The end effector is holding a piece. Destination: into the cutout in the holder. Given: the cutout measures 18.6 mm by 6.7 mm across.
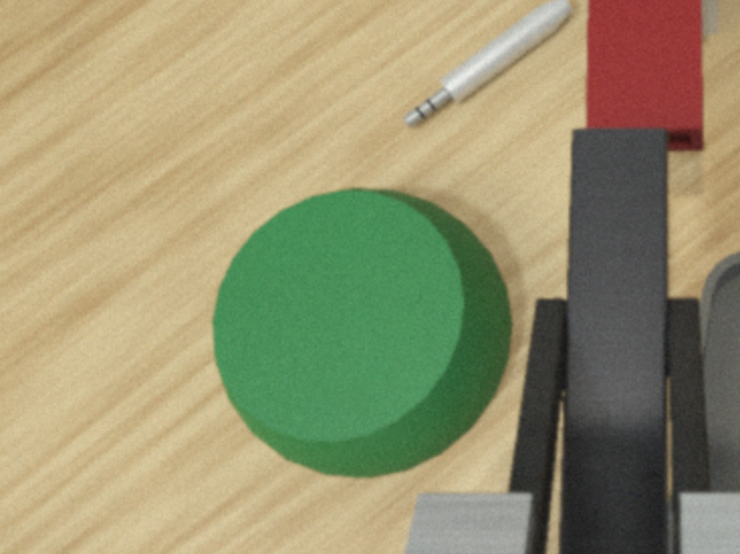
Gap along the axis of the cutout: 5 mm
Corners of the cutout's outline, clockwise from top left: (599, 136), (690, 133), (691, 147), (603, 150)
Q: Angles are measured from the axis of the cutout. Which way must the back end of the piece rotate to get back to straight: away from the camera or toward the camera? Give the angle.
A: Away from the camera, 2°
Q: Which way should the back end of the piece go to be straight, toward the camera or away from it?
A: Away from the camera, by 2°.
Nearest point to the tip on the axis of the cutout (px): (646, 164)
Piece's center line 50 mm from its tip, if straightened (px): (618, 393)
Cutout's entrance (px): (646, 141)
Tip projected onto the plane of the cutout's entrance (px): (620, 112)
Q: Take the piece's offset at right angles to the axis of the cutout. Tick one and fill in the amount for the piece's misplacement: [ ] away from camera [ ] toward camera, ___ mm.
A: Toward camera, 14 mm
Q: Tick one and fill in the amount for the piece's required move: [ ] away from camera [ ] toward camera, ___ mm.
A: Away from camera, 14 mm
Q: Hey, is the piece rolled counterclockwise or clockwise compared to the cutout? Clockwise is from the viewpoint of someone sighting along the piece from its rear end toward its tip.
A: Clockwise
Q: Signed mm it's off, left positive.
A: 5 mm
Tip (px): (620, 136)
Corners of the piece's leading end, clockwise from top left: (571, 128), (668, 128), (667, 143), (573, 144)
